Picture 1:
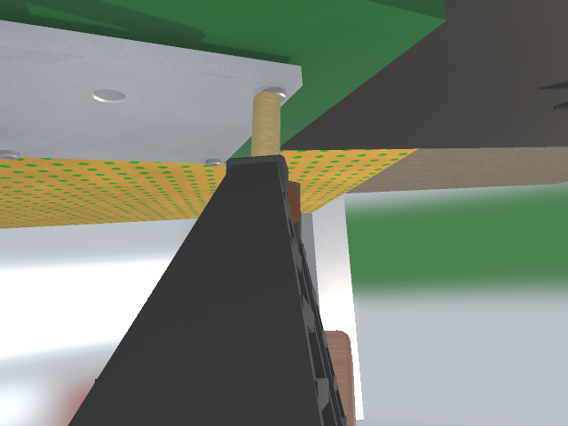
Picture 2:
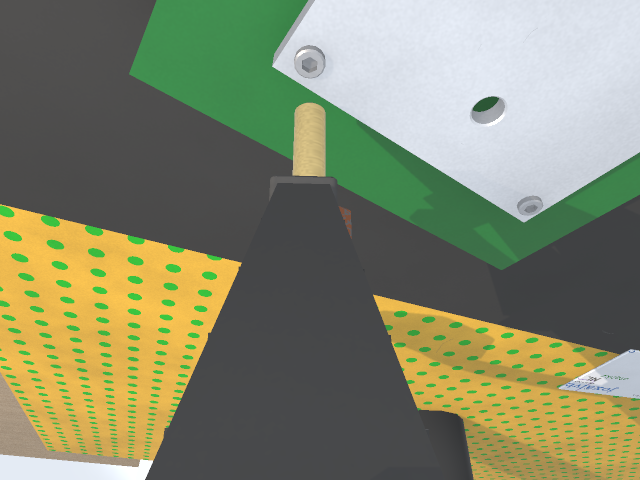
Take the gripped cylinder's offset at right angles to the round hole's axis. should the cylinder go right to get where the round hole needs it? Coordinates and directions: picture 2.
yes
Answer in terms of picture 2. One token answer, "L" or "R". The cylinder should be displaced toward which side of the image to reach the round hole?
R
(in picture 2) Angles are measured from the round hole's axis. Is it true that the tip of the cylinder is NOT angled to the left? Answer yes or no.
yes
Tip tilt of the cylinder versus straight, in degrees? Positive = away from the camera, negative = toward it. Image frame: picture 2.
-16°
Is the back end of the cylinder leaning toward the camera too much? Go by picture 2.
No
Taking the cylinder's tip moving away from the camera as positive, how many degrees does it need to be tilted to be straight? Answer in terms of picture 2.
16°
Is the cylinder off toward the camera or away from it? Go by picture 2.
toward
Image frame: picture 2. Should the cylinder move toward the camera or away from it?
away
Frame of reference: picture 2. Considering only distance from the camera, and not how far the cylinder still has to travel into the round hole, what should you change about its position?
Move it farther from the camera
